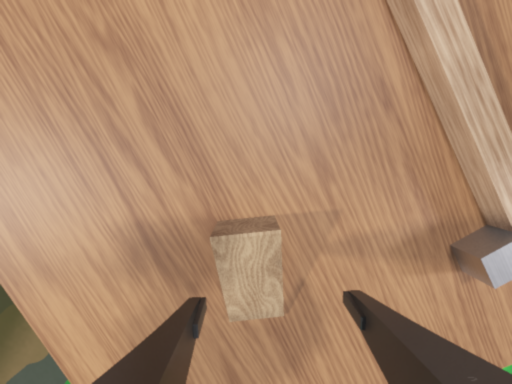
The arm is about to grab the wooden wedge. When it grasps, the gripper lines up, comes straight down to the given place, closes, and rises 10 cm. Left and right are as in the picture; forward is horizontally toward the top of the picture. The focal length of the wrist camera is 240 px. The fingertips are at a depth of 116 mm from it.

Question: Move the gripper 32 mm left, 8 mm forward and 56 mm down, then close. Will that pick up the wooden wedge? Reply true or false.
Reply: false

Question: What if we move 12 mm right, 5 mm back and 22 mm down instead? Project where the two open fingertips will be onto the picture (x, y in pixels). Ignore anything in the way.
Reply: (233, 286) and (347, 281)

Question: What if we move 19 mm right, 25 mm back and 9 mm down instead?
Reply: (247, 335) and (368, 329)

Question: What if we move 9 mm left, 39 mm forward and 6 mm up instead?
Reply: (181, 227) and (332, 222)

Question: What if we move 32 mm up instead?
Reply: (190, 357) and (376, 348)

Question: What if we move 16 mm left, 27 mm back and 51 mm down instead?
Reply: (198, 293) and (290, 289)

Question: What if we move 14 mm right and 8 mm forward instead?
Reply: (235, 286) and (371, 280)

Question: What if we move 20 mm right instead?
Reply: (247, 301) and (382, 295)
